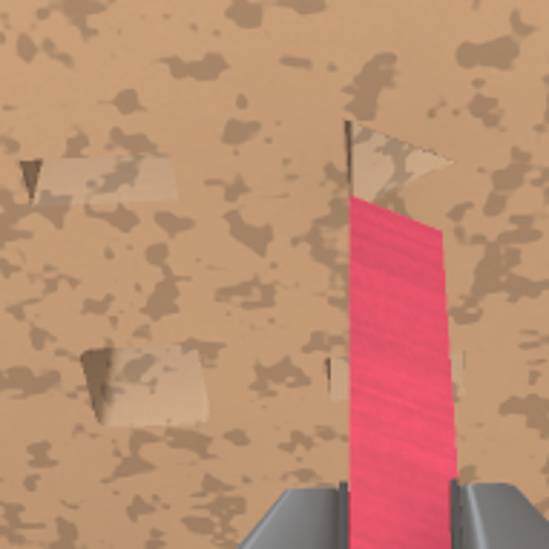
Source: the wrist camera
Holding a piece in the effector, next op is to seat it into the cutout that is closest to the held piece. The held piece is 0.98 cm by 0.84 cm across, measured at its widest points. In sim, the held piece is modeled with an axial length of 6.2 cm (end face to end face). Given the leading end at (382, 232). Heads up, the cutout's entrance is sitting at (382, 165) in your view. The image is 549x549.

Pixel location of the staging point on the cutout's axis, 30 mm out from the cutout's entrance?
(389, 404)
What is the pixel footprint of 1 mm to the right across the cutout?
10.5
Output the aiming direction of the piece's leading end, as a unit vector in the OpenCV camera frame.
[0.01, -0.65, 0.76]
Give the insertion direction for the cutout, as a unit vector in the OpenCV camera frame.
[0.01, -0.65, 0.76]
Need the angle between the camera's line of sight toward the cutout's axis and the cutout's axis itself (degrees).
40.2
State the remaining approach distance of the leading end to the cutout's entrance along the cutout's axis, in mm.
6.4 mm
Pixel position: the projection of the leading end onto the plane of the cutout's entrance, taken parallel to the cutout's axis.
(380, 188)
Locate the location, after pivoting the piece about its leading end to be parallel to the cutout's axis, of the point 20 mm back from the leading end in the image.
(386, 394)
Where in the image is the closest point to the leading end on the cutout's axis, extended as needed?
(383, 210)
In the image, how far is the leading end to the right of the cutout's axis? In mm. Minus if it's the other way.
-0.2
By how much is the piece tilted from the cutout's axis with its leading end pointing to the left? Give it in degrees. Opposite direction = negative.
-0.2
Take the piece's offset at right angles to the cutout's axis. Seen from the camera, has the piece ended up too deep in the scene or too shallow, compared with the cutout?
Too deep
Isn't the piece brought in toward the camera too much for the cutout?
No
